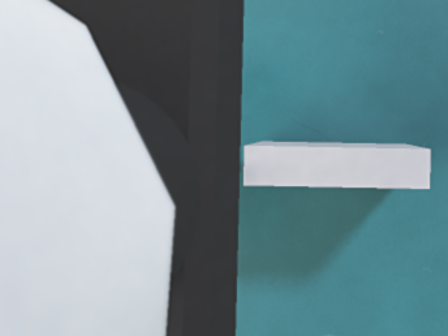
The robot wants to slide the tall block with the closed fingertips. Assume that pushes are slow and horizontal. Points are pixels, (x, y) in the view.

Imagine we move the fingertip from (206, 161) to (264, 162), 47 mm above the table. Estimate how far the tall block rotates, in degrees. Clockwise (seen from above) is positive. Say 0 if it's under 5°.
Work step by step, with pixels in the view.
In the view, it goes mostly right.
The center of mass is at (335, 162).
The push's line passes through the center of mass.
Pushing right, through the center of mass, slides it with almost no turn.
Answer: 0
